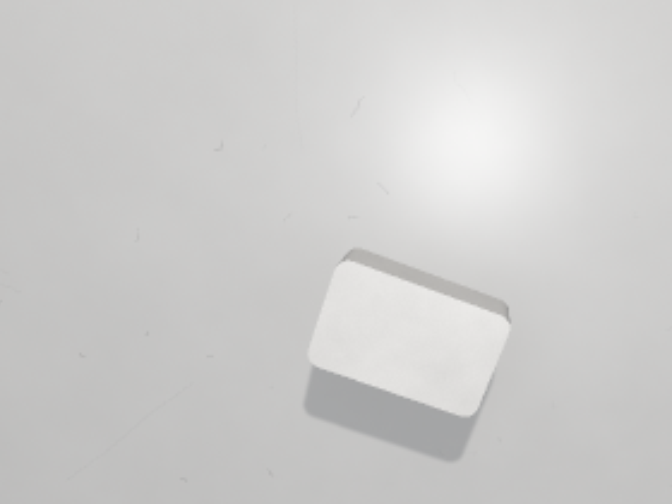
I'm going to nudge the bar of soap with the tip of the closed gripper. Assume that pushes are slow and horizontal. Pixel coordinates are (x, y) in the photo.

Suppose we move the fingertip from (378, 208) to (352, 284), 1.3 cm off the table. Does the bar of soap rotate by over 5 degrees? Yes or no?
Yes

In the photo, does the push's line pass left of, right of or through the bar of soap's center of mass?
Left of it

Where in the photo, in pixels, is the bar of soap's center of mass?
(411, 332)

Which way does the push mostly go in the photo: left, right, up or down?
down
